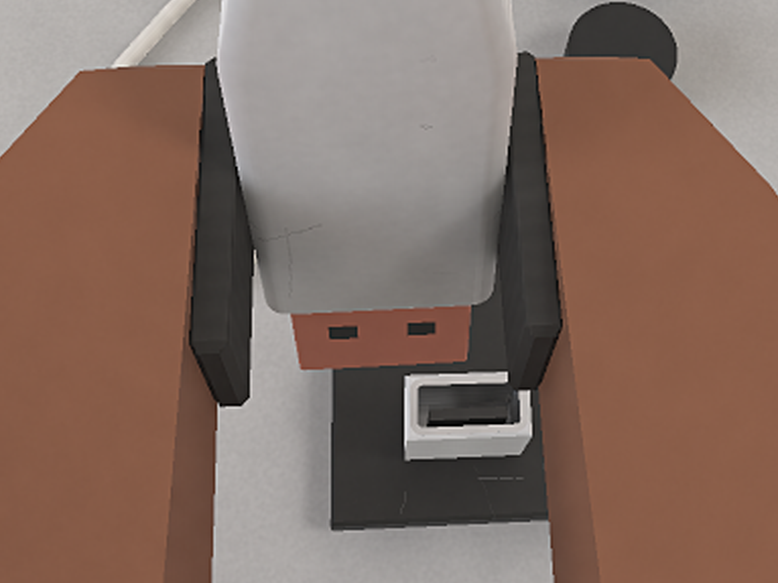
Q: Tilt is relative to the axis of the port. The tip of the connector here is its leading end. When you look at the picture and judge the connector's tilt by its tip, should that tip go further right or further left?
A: The tip should go further left.
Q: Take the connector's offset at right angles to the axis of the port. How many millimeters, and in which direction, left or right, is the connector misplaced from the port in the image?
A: 9.8 mm, left
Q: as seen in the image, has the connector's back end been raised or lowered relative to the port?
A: it's been raised.
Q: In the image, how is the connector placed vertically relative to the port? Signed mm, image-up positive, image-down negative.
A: -7.2 mm
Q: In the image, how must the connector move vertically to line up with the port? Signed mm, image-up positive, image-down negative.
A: +7.2 mm
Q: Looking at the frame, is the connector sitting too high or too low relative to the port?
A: Too low
